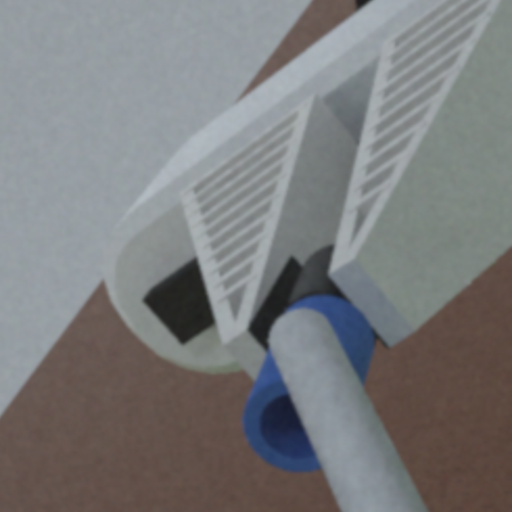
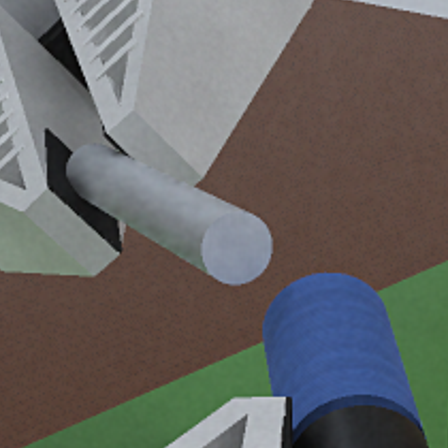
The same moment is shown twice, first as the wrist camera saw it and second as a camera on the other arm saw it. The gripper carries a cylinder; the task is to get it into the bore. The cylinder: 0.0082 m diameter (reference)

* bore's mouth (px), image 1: [295, 426]
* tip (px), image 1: [300, 338]
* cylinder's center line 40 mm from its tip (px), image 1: [378, 499]
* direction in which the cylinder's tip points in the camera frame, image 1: [-0.26, -0.45, 0.85]
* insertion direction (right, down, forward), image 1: [0.10, -0.44, 0.89]
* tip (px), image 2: [237, 248]
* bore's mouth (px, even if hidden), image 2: [325, 327]
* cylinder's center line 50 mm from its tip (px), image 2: [121, 186]
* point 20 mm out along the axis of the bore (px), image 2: [307, 250]
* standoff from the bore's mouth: 1.6 mm
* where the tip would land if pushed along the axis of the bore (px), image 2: [238, 254]
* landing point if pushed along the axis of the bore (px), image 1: [302, 332]
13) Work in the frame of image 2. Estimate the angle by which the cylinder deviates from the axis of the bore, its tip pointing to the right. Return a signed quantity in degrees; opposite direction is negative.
+17.2
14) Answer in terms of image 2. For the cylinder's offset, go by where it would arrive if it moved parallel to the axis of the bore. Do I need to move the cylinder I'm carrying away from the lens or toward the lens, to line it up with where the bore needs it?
I need to move it away from the lens.
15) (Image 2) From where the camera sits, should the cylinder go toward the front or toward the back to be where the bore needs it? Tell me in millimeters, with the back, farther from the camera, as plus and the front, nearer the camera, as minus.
+11.1 mm
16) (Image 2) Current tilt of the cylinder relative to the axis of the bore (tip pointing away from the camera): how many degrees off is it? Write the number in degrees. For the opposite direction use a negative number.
-12.3
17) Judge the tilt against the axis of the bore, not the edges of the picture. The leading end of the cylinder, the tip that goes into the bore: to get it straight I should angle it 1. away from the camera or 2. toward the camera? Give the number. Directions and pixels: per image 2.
1
